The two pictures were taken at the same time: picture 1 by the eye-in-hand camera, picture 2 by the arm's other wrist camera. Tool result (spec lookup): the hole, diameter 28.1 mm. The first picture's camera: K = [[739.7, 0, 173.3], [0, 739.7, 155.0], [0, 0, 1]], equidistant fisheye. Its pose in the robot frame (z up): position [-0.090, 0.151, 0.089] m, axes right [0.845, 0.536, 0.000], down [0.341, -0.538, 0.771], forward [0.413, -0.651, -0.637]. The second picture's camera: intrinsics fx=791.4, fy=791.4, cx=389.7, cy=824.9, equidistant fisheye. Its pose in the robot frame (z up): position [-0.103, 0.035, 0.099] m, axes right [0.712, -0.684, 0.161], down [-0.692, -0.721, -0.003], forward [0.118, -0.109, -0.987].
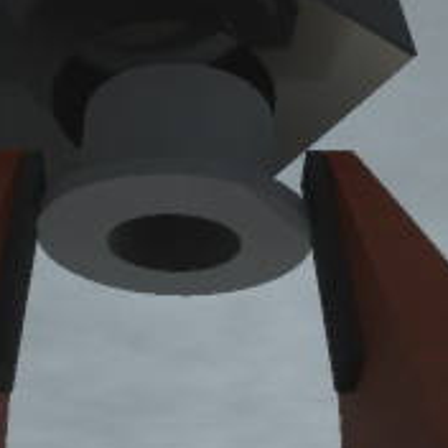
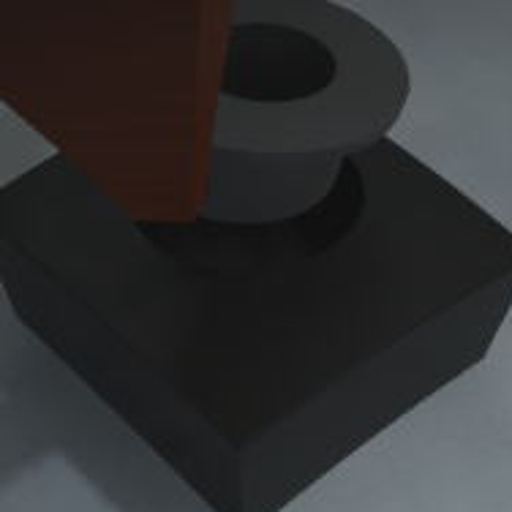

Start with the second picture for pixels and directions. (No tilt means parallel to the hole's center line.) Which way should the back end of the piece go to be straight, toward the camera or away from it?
Away from the camera, by 4°.

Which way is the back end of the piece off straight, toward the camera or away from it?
Toward the camera, by 4°.

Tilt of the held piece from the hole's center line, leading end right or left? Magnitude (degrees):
6° left

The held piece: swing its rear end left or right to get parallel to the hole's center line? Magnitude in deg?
6° left

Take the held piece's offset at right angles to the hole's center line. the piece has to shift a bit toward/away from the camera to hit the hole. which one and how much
toward, 2.1 mm

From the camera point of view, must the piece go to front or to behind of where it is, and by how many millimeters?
To front, 2.1 mm
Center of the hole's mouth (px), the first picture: (163, 106)
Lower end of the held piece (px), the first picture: (178, 122)
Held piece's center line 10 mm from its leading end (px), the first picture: (175, 194)
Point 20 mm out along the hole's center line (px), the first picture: (161, 242)
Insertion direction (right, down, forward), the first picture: [0.00, -0.77, 0.64]
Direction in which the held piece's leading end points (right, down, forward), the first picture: [0.03, -0.85, 0.53]
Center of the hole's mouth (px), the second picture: (247, 188)
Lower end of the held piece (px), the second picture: (243, 157)
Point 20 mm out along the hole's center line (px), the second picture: (252, 63)
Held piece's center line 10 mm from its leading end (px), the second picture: (255, 100)
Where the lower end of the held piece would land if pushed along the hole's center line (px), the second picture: (243, 177)
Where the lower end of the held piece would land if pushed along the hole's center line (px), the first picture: (178, 100)

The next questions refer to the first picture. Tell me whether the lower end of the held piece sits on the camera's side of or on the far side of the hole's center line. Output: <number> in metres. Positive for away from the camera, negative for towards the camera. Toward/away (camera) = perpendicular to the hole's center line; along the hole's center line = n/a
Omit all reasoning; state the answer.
-0.0012

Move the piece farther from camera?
Yes
